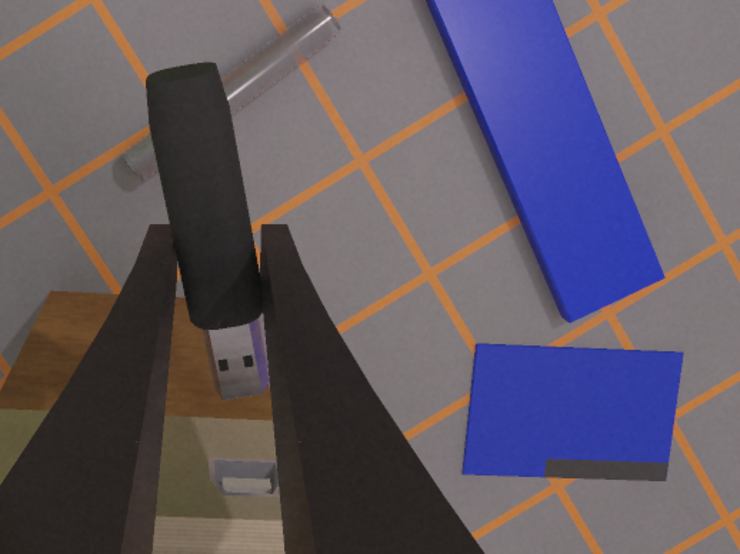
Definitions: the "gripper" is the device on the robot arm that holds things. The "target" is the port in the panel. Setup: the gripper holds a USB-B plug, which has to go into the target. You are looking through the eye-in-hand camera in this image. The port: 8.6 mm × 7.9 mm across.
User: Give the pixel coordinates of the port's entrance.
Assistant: x=247, y=477
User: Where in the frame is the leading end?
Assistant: x=242, y=383
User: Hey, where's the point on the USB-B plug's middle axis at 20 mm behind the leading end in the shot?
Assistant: x=217, y=259
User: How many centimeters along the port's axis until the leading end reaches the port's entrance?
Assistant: 0.84 cm
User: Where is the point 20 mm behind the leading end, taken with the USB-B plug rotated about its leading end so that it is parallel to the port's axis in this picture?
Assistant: x=252, y=249
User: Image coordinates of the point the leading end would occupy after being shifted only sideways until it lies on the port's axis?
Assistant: x=251, y=417
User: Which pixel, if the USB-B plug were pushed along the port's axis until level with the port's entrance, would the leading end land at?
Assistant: x=237, y=438
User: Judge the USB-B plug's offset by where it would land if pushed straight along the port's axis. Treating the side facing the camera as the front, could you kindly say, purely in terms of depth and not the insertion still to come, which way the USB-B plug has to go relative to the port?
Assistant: Toward the front
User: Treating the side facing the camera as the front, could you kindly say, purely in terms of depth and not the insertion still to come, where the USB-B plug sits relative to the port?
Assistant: Behind it
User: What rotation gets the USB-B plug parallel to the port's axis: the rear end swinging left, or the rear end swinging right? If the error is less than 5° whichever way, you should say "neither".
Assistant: Right
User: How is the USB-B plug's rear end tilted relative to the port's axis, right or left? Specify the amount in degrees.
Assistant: 13° left
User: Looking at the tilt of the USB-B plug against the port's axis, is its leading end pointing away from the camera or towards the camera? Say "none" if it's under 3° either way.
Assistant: Away
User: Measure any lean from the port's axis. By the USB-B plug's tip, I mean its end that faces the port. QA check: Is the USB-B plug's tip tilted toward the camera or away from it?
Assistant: The tip is tilted 10° away from the camera.
